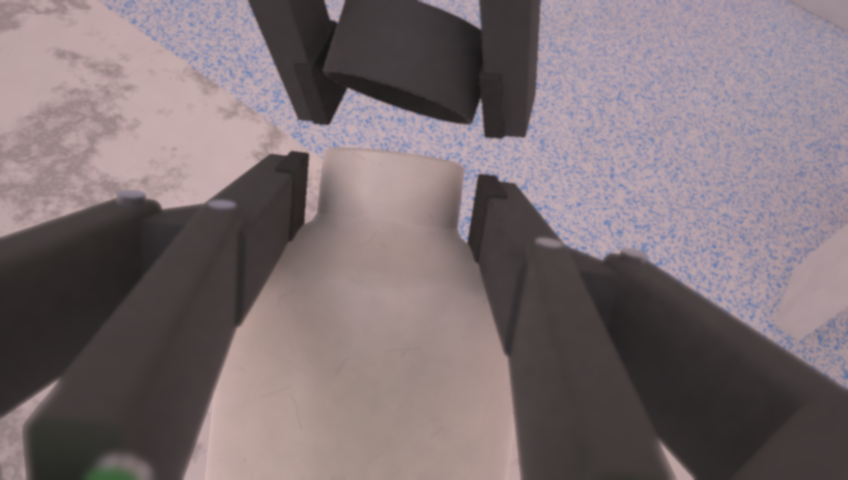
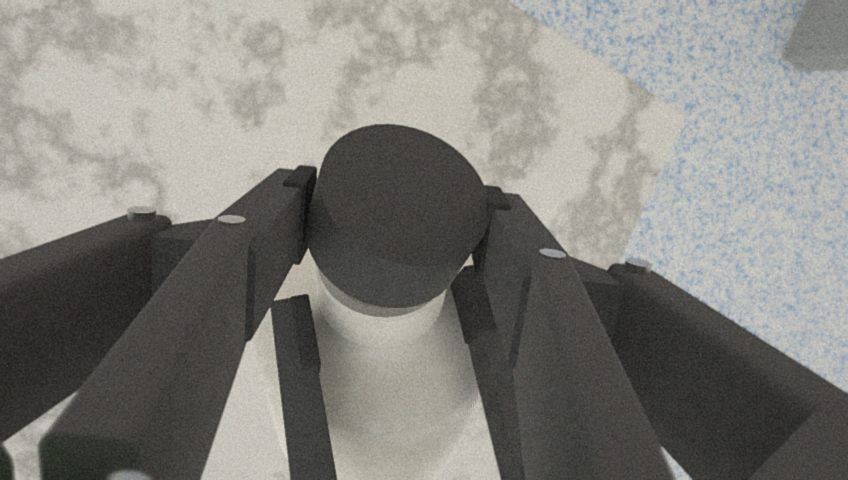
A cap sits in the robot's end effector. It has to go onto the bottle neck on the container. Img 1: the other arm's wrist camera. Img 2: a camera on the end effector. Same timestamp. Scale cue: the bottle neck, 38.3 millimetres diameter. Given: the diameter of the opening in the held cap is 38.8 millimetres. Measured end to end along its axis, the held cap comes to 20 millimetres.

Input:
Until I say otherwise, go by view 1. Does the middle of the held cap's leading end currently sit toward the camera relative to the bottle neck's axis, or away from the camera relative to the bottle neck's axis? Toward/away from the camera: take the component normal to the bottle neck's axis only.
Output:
toward
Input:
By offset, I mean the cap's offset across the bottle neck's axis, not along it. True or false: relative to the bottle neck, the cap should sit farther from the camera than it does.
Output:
True
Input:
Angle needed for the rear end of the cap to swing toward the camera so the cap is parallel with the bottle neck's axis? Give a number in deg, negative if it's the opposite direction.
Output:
-3.3
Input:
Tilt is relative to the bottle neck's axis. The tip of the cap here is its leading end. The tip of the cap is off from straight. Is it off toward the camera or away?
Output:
away
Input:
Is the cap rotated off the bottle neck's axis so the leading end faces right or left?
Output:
left
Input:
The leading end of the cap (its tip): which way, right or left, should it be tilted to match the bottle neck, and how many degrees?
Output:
Right, 11.5°
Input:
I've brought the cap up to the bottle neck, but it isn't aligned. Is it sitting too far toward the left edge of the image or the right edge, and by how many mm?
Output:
The left edge, 1.0 mm
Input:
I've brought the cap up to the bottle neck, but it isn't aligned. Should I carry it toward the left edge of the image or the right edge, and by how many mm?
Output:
The right edge, 1.0 mm
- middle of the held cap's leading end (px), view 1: (398, 99)
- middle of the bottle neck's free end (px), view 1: (394, 158)
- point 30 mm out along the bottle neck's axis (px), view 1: (407, 46)
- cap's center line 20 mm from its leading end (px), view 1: (422, 25)
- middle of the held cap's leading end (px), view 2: (385, 237)
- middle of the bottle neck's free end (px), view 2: (383, 259)
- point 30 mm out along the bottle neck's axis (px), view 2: (389, 191)
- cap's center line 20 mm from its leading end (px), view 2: (407, 190)
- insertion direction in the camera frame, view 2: [-0.09, 0.56, 0.82]
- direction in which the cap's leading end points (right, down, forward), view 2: [-0.29, 0.54, 0.79]
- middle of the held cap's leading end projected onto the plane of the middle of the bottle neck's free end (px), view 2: (382, 268)
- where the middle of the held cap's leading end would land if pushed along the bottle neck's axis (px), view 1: (391, 156)
